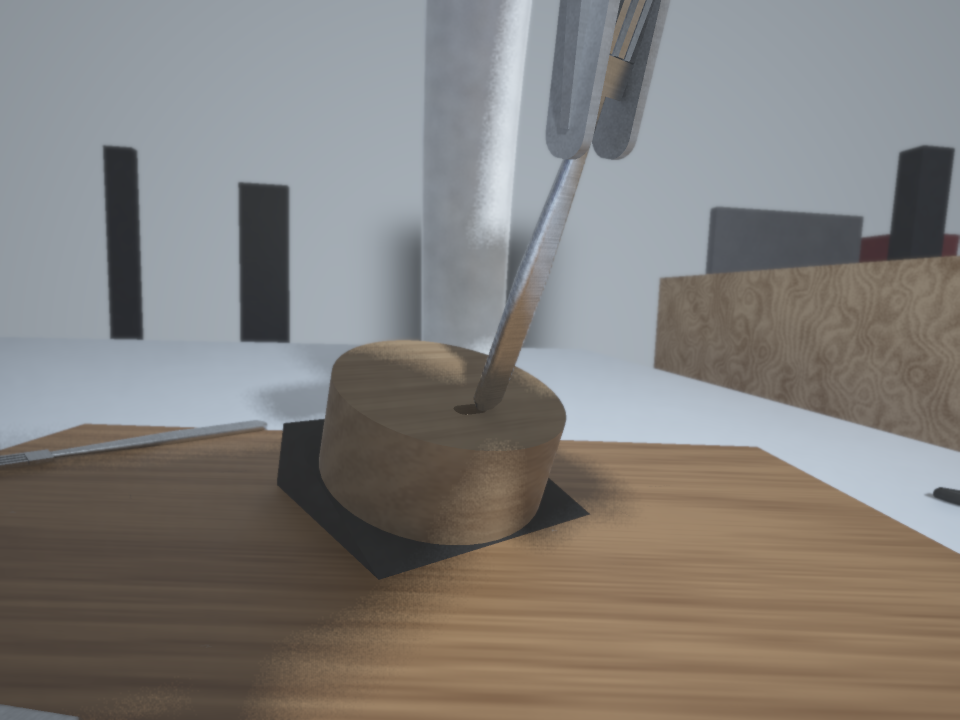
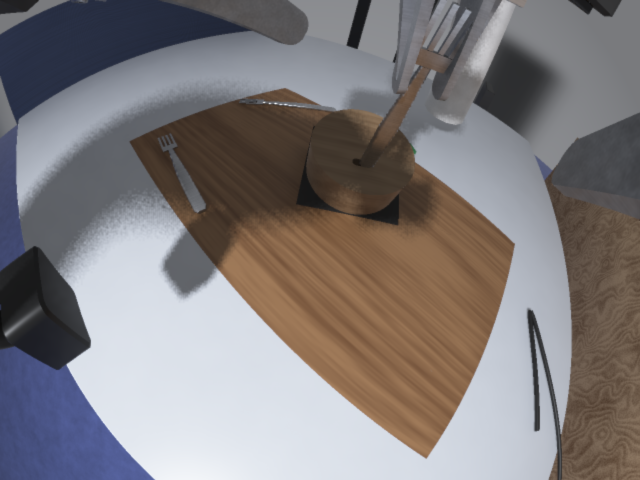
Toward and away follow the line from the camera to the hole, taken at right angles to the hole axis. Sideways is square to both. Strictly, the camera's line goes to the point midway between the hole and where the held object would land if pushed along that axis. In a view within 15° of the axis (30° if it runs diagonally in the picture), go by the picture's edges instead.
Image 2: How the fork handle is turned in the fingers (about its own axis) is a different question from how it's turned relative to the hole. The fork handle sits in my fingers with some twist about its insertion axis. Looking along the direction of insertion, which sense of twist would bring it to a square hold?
Counterclockwise

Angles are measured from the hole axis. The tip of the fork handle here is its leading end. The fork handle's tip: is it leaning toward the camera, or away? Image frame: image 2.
away

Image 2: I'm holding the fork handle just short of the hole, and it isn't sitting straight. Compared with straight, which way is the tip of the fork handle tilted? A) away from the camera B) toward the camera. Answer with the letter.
A

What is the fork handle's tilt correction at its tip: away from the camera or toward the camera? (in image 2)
The tip needs 8° toward the camera.

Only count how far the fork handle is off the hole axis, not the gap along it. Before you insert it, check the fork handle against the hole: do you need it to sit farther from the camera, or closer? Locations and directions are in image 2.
Farther

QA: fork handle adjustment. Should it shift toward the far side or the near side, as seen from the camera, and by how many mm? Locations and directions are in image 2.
Far side, 2.0 mm

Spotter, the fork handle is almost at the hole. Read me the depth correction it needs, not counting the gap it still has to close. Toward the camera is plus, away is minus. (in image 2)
-2.0 mm

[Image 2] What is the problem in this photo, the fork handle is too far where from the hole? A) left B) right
B
